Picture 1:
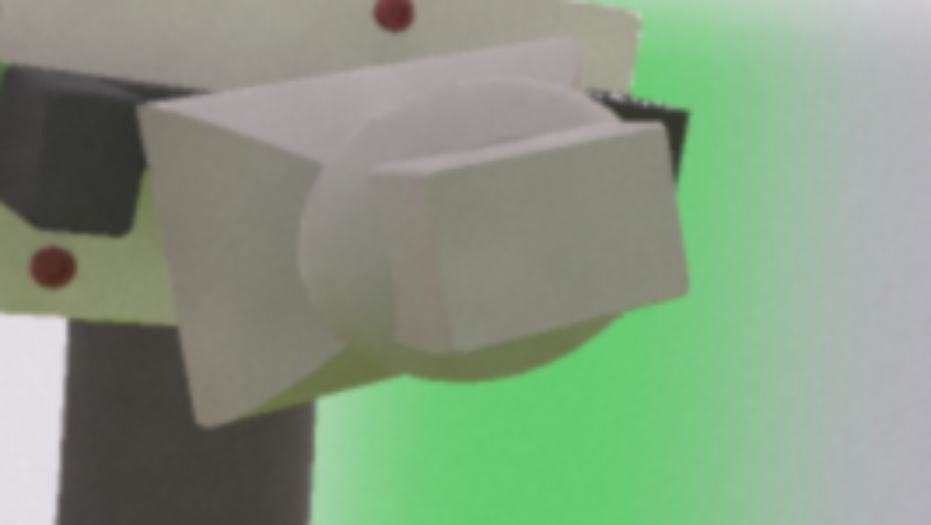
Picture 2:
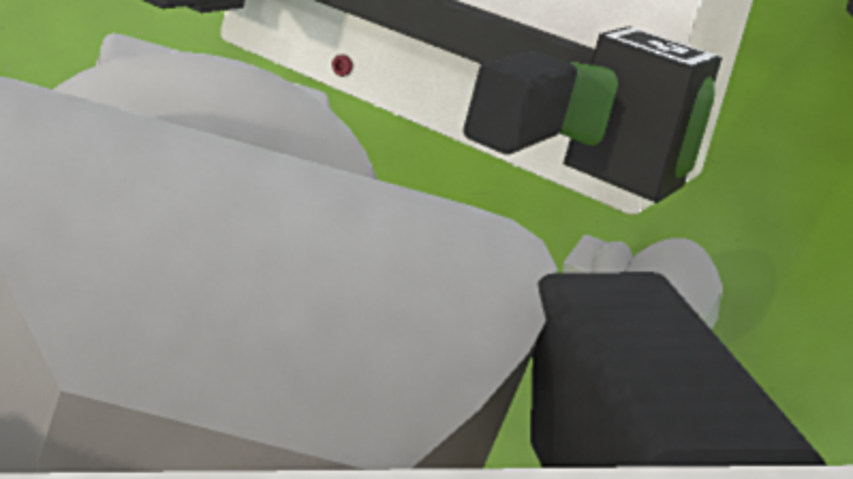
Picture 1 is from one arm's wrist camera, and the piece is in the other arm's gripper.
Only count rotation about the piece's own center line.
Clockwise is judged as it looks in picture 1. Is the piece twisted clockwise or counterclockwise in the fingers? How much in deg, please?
counterclockwise, 18 degrees
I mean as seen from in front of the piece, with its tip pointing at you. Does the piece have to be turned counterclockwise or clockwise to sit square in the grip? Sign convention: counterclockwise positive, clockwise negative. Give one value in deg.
-18
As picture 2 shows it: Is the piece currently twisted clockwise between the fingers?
yes
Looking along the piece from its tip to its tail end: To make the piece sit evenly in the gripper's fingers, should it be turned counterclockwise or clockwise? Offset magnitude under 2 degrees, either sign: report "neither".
clockwise
